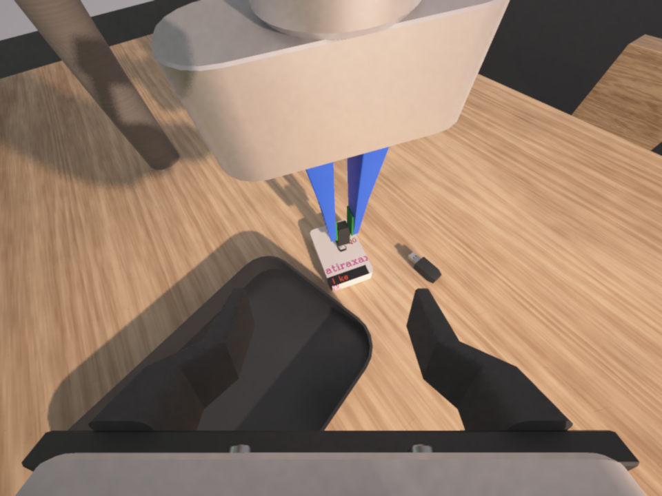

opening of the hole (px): [342, 247]
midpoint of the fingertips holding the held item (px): [342, 232]
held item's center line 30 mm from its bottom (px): [342, 230]
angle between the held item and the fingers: 7°
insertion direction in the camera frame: [0.05, 0.51, 0.86]
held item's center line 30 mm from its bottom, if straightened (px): [341, 231]
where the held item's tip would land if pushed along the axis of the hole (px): [342, 247]
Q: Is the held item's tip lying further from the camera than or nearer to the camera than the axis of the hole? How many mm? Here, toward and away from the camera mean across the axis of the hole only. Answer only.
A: 0 mm
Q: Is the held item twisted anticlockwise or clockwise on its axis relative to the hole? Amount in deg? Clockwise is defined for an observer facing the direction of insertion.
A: Hard to tell from this view: somewhere between 17° clockwise and 21° anticlockwise. A closer look or another angle would help.
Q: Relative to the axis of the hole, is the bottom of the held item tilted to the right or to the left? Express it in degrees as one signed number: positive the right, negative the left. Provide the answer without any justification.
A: -1
